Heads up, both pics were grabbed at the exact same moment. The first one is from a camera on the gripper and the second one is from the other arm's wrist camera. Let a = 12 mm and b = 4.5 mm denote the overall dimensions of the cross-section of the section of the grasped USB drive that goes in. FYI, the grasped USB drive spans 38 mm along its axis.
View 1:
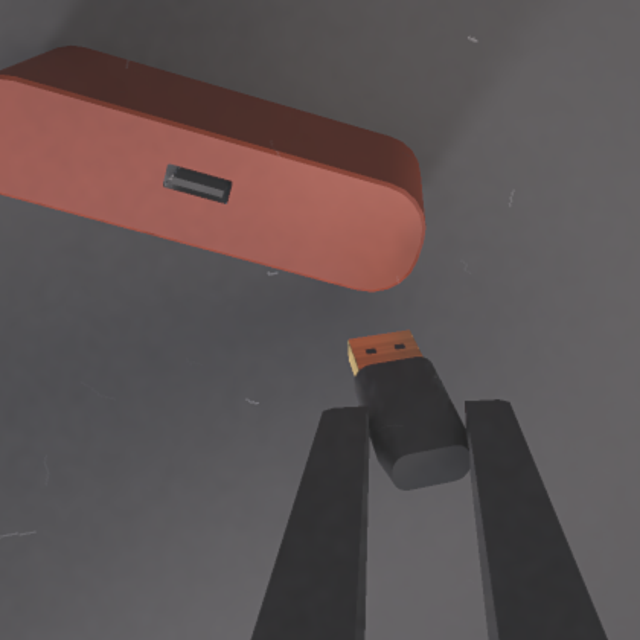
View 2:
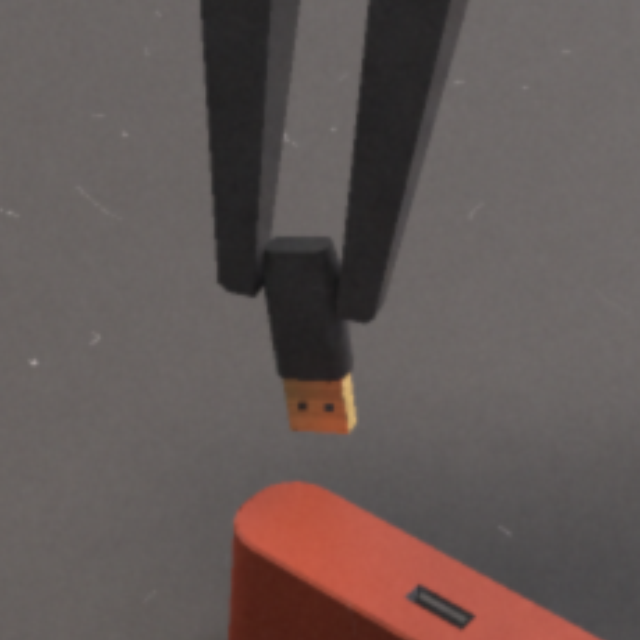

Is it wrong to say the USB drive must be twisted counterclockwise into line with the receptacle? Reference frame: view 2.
Yes
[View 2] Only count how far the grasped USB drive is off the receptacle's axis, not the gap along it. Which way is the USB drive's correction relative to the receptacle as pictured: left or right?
Right
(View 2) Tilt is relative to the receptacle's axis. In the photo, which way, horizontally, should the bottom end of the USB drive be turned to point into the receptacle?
Left
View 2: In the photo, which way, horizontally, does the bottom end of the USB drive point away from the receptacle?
Right
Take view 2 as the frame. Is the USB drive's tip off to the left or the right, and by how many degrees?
The right, 11.9°
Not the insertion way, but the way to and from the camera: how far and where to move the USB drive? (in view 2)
36 mm closer to the camera
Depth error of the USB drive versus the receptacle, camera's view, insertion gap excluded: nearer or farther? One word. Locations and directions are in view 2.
farther
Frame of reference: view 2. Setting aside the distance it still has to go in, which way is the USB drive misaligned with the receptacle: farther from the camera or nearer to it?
Farther
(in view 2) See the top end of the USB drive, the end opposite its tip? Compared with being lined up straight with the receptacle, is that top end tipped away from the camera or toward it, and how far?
Away from the camera, 5.9 degrees.
